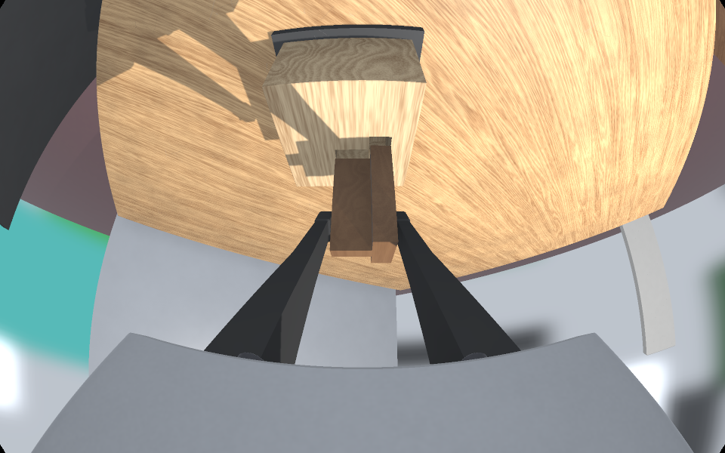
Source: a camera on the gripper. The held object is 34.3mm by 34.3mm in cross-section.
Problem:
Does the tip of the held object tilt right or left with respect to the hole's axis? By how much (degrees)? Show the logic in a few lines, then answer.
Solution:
Tip at (362,163)
50 mm back along its center line: (362,234)
If it were straight, that would be at (362,234)
The difference has a component of 0.3 px right
At about 1.81 px/mm, that's 0.3 / 1.81 = 0.2 mm
Its back end leans asin(0.2 / 50) = 0° that way
Answer: 0°
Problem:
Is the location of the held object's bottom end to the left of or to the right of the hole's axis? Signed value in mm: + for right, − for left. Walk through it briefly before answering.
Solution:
Tip at (362,163), hole at (362,155)
Gap along the axis ≈ 7.5 mm
Pushed straight in, it lands at (362,154)
Its miss has a component of 0.4 px left
Scale that way ≈ 1.51 px/mm
Offset = 0.4 / 1.51 = 0.3 mm
Answer: -0.3
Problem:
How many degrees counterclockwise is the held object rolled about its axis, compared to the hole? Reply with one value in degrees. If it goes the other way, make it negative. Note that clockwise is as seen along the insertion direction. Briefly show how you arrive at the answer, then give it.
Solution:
Across its tip, its midline runs from (335,163) to (388,163)
Matched to the hole, that would run from (335,163) to (388,163)
So it's rolled about 0°
Answer: 0
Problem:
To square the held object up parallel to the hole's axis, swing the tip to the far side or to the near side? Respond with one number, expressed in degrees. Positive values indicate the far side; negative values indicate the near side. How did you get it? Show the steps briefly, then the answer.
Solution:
Tip at (362,163)
50 mm back along its center line: (362,234)
If it were straight, that would be at (362,234)
The difference has a component of 0.0 px to the far side
At about 0.71 px/mm, that's 0.0 / 0.71 = 0.0 mm
Its back end leans asin(0.0 / 50) = 0° that way
Answer: 0
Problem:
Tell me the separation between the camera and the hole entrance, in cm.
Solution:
17.7 cm
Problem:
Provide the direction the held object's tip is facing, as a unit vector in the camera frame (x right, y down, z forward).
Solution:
[0.00, -0.91, 0.42]
